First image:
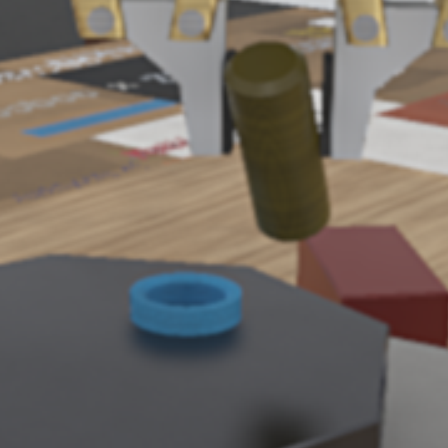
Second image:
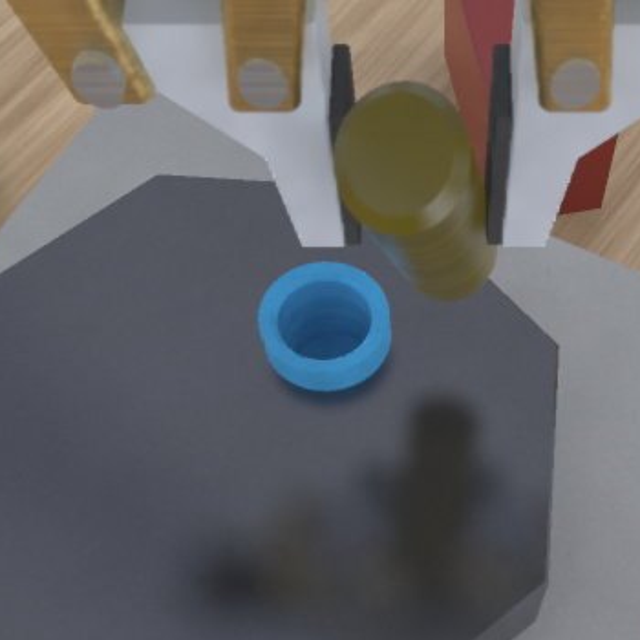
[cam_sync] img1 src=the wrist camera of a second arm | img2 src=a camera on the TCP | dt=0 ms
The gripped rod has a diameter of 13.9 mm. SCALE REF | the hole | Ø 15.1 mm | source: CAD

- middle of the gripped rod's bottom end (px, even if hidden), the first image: (294, 219)
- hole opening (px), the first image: (185, 291)
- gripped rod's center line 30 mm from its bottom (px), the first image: (270, 95)
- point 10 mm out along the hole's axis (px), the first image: (186, 239)
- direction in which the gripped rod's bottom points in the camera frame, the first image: [0.15, 0.74, 0.66]
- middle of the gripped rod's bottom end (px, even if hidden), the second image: (449, 250)
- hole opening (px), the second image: (323, 315)
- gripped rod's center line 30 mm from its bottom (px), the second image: (411, 179)
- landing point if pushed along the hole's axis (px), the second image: (448, 320)
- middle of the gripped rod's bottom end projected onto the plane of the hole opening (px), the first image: (292, 296)
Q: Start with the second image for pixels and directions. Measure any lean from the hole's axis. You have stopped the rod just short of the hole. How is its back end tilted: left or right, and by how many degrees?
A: Left, 11°
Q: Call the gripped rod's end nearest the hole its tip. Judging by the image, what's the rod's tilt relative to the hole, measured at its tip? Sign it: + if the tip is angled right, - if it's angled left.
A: 11°
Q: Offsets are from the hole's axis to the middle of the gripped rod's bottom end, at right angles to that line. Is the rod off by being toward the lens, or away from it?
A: Toward the lens, 2.7 mm.
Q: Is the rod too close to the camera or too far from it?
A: Too close
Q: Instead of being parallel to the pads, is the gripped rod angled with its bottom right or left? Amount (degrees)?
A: right, 8°
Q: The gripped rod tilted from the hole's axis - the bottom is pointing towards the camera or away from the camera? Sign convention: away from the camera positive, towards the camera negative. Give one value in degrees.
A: 28
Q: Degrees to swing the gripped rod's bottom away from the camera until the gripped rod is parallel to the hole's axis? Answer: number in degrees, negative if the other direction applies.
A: -28
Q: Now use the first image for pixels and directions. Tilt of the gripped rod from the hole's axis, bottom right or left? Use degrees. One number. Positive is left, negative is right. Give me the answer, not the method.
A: -10
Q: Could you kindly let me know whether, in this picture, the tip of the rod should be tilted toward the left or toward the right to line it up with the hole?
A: The tip should be tilted toward the left.
